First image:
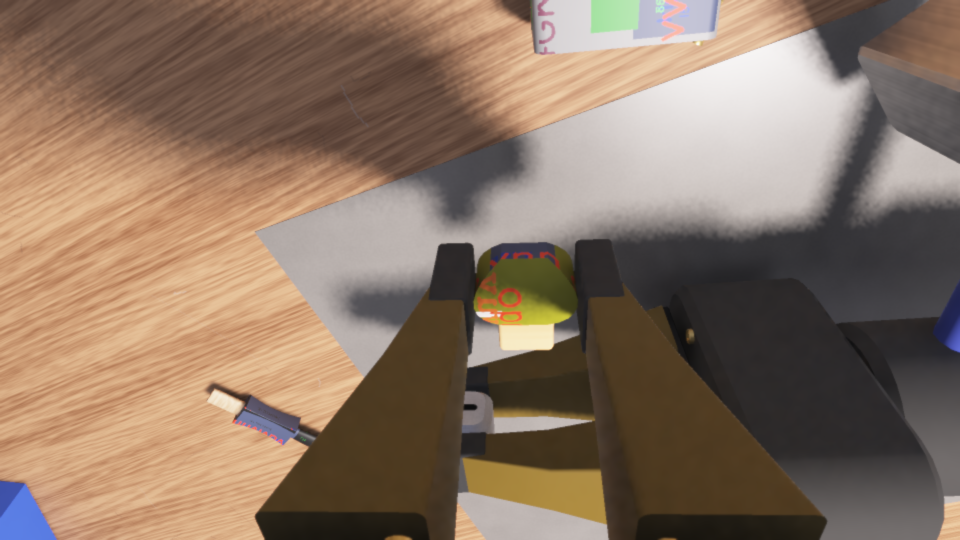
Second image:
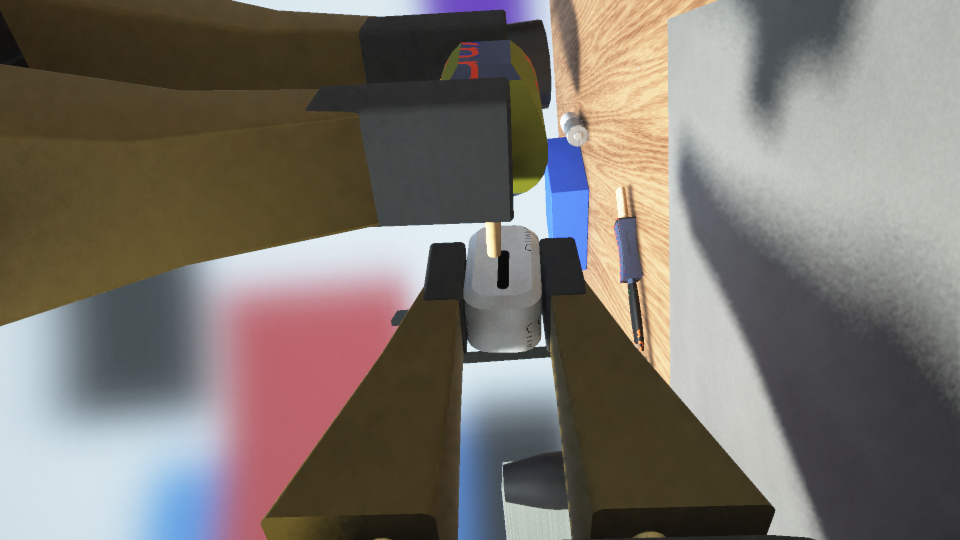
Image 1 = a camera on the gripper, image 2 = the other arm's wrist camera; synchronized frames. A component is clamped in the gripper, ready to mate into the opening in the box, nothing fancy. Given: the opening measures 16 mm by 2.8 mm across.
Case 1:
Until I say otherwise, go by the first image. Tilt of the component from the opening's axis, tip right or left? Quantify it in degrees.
0.0°

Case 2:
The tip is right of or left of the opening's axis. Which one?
right

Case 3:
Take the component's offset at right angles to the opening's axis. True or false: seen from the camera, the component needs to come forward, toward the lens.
False

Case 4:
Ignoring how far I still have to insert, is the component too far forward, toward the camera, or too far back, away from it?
It's too far forward.

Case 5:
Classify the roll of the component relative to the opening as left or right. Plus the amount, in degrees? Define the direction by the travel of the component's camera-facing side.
1.5° right

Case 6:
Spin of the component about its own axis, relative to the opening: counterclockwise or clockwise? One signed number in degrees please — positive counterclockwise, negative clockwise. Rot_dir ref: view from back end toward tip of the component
1.5

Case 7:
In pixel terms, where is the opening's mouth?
(452, 407)

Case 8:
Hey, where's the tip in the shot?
(526, 346)

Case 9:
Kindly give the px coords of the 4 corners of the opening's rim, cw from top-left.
(429, 403), (477, 404), (476, 410), (428, 410)

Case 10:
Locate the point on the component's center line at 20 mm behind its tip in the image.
(525, 291)

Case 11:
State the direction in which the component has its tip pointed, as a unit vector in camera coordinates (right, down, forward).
[0.06, 0.83, 0.55]

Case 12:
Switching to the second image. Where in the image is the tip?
(494, 234)

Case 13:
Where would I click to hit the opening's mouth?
(503, 268)

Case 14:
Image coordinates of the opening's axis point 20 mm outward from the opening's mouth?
(500, 197)

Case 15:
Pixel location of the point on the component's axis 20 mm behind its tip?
(489, 133)

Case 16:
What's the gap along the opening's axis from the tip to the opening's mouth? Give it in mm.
25.9 mm

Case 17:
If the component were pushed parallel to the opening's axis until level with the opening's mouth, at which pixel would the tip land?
(499, 336)

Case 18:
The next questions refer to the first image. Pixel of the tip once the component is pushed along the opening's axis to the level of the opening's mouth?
(527, 408)
